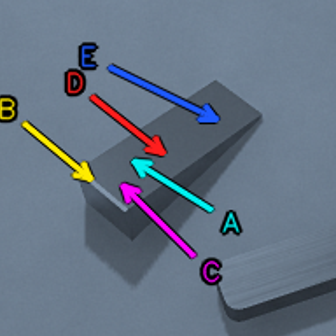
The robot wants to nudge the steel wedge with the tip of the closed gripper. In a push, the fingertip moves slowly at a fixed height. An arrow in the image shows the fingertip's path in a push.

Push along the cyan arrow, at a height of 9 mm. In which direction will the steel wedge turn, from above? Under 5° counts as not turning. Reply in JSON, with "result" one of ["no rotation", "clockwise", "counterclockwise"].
{"result": "clockwise"}
